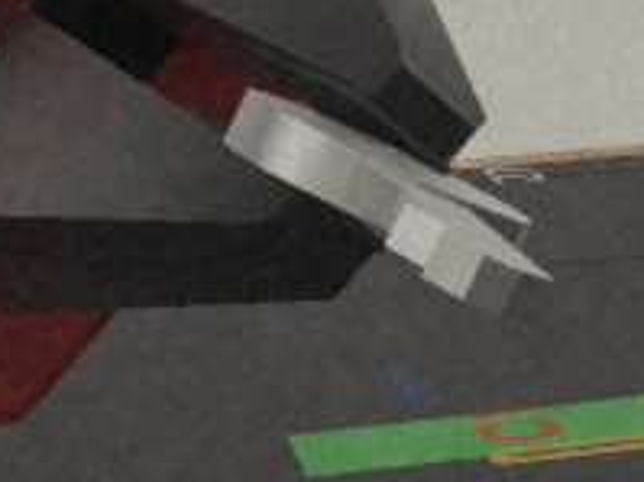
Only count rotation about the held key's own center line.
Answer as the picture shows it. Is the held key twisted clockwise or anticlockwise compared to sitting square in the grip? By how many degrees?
16 degrees anticlockwise

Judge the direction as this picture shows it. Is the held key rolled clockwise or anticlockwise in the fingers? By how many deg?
16 degrees anticlockwise
